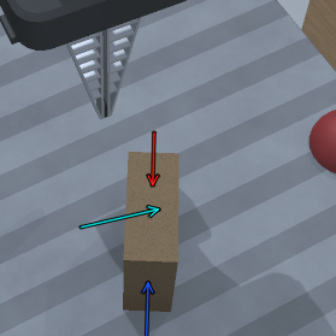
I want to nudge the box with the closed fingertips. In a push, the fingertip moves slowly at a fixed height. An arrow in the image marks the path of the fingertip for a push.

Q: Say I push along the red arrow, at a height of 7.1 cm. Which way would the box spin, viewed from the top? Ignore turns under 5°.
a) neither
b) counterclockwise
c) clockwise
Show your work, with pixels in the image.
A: The push goes from (154, 132) to (152, 185).
In the image, it goes mostly down.
The center of mass is at (150, 234). Projected to the push's height, it's at (151, 216).
The push's line passes through the center of mass.
Pushing down, through the center of mass, slides it with almost no turn.
Answer: a
